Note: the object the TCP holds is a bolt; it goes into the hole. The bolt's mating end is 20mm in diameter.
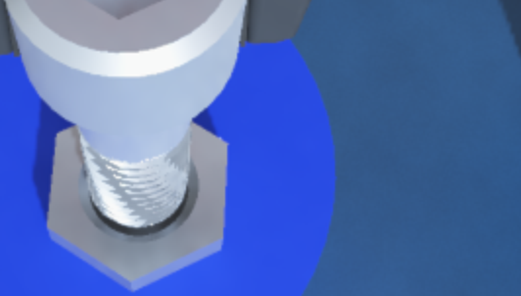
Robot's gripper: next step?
It's lined up and straight, so guide it straight in.
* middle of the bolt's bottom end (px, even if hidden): (138, 182)
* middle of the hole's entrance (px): (138, 184)
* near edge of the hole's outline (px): (141, 232)
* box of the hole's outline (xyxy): [88, 138, 188, 232]
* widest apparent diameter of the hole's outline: 101 px
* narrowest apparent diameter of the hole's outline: 94 px
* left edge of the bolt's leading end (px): (93, 185)
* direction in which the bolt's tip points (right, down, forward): [0.02, 0.29, 0.96]
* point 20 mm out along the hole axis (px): (135, 145)
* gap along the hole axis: 1.4 mm
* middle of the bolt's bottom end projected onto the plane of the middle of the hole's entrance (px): (138, 184)
